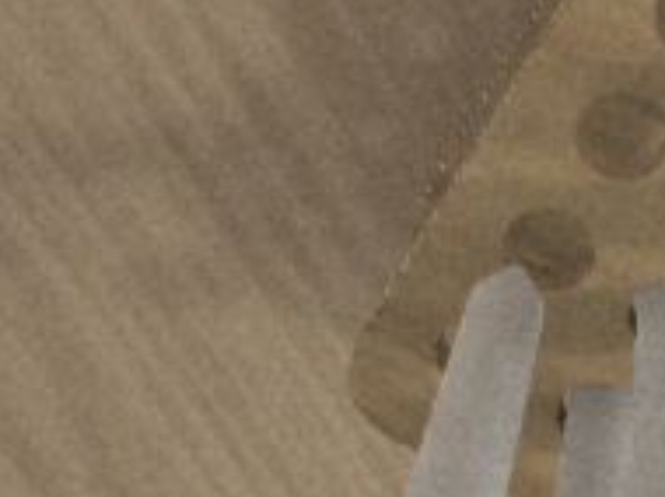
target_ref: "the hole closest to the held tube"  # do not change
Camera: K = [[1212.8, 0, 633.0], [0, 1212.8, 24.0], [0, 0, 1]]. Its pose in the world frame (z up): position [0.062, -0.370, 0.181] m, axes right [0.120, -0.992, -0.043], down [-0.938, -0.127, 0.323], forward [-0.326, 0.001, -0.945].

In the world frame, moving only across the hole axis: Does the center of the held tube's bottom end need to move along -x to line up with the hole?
no
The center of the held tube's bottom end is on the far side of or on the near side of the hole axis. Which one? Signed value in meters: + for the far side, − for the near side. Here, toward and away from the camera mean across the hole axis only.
0.004
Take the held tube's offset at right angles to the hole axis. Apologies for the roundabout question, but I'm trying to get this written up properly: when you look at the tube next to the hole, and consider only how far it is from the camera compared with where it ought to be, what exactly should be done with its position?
Move it closer to the camera
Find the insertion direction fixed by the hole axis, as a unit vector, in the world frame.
[0.00, 0.00, -1.00]
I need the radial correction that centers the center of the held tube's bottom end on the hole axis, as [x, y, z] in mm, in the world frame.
[3.8, -3.9, 0.0]
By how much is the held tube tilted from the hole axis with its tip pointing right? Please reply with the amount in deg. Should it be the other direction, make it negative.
0
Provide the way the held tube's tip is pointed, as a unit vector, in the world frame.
[0.00, 0.00, -1.00]
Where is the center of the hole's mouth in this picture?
(549, 250)
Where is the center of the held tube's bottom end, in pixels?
(515, 272)
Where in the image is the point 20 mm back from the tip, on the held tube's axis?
(491, 364)
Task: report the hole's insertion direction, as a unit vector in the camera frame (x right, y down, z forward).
[0.04, -0.32, 0.95]
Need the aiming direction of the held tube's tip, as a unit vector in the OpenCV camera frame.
[0.05, -0.32, 0.95]
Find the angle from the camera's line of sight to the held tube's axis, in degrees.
31
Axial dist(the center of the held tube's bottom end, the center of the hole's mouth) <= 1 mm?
yes
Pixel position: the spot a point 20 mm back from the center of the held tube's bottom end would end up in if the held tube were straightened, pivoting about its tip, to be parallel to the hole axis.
(491, 365)
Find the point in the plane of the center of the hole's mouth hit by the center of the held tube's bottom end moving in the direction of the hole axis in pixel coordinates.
(515, 272)
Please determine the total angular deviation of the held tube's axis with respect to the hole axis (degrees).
0
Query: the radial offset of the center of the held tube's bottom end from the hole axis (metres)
0.005
